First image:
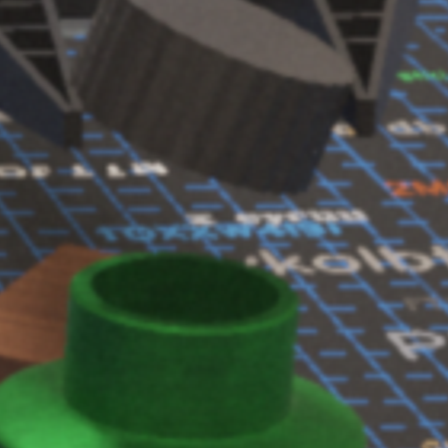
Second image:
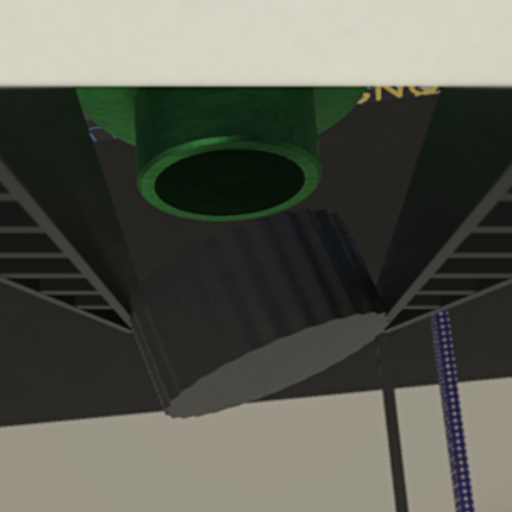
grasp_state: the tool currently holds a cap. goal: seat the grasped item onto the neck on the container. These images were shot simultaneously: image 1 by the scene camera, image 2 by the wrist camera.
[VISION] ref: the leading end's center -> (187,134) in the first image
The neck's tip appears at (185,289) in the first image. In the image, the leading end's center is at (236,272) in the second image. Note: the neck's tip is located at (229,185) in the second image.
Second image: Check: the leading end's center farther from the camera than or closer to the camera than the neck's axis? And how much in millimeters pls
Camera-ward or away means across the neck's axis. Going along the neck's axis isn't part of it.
10.6 mm closer
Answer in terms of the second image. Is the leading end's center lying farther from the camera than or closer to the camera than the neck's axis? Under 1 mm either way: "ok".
closer
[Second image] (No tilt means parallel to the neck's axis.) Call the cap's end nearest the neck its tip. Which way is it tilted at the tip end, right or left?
left
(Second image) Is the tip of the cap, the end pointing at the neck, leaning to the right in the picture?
No
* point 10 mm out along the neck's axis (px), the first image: (189,228)
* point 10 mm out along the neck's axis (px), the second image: (233,232)
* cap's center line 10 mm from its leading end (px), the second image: (258,321)
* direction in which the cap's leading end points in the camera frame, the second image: [-0.39, -0.89, 0.23]
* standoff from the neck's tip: 22.0 mm
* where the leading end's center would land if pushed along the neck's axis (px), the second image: (229,160)
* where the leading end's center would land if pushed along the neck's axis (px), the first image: (177,266)
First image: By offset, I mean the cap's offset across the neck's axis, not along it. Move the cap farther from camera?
No
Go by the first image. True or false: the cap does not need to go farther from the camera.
True
